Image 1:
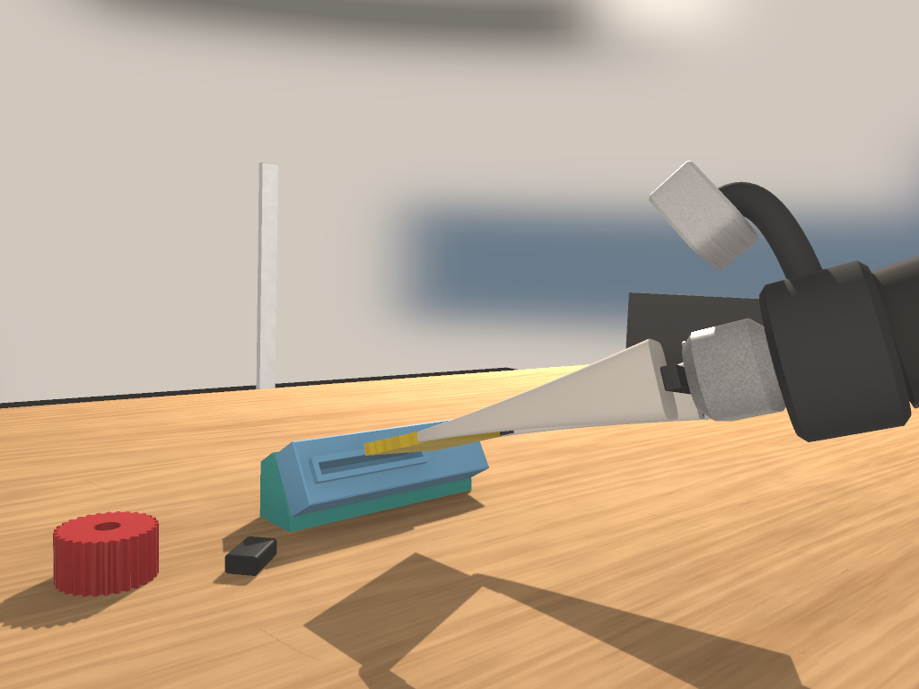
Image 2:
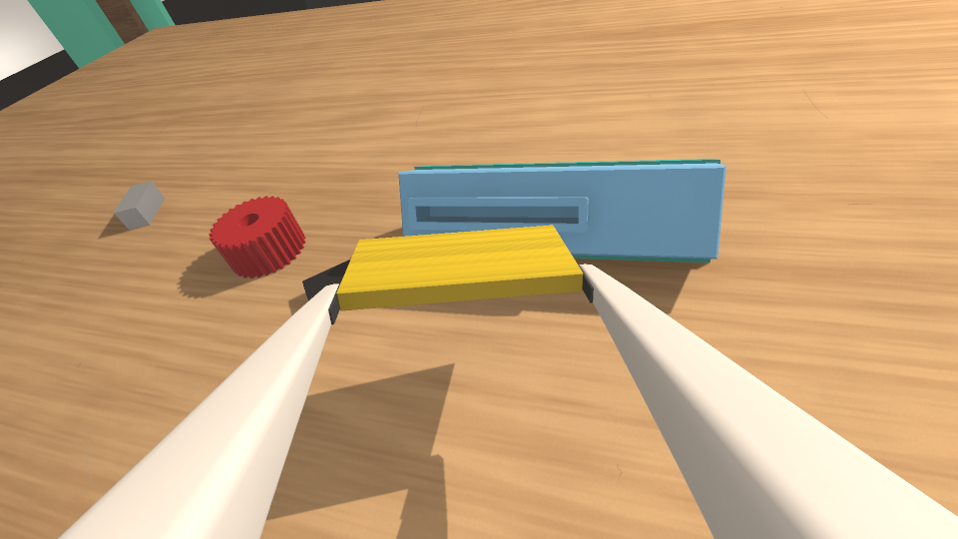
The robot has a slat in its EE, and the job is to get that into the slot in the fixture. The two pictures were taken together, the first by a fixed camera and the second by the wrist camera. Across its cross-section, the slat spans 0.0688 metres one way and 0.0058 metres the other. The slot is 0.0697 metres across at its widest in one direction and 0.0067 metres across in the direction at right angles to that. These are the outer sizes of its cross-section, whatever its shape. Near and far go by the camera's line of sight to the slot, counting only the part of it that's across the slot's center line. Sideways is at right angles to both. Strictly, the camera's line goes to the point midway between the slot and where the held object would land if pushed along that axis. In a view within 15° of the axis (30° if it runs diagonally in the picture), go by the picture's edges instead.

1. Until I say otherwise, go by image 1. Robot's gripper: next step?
Tilt the slat's tail end 17 degrees toward the top of the picture and 16 degrees nearer to the camera, pivoting on its leading end. Move the slat 3 mm toward the top of the picture and 6 mm further from the camera. Then guide it straight in.
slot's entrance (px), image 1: x=374, y=459
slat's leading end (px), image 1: x=402, y=447
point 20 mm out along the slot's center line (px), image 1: x=393, y=446
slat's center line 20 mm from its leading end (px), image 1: x=435, y=440
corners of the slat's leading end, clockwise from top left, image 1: x=363, y=443, x=434, y=440, x=436, y=450, x=365, y=455
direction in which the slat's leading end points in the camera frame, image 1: [-0.86, 0.24, 0.44]
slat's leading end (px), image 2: x=457, y=239
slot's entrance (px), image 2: x=492, y=214
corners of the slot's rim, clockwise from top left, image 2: x=415, y=206, x=578, y=206, x=577, y=223, x=416, y=221
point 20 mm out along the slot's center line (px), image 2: x=479, y=221
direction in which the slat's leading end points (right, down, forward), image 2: [-0.07, -0.42, 0.90]
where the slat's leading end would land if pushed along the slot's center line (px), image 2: x=483, y=225
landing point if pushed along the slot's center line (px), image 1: x=369, y=468

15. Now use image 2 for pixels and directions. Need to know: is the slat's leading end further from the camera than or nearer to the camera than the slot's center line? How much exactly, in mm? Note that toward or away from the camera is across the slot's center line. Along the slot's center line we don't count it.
further, 6 mm

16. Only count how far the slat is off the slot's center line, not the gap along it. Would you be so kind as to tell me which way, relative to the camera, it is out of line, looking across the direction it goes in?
Away from the camera
